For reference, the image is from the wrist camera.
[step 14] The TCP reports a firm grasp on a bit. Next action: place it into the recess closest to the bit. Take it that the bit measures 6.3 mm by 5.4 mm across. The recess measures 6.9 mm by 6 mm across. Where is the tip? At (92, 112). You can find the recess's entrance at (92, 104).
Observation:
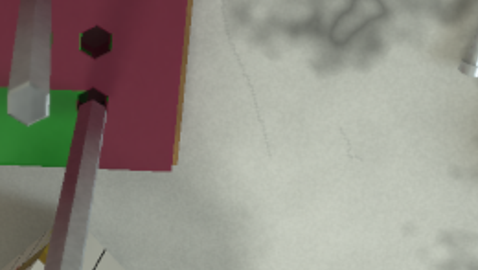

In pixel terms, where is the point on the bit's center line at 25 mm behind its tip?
(82, 168)

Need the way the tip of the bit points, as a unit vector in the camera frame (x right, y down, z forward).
[0.08, -0.45, 0.89]

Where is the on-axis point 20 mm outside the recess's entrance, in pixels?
(95, 138)

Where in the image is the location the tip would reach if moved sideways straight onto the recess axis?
(92, 110)

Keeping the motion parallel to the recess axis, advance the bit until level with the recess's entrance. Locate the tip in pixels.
(91, 106)

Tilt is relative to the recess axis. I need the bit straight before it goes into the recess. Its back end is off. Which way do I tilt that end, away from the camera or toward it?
Toward the camera.

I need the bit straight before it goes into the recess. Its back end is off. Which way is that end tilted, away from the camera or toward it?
Away from the camera.

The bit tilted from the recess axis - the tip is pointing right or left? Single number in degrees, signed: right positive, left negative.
6.4

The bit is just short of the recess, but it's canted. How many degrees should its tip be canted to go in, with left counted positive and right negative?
+6.4°

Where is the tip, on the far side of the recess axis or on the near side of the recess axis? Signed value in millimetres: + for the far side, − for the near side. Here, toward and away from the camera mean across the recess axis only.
0.6
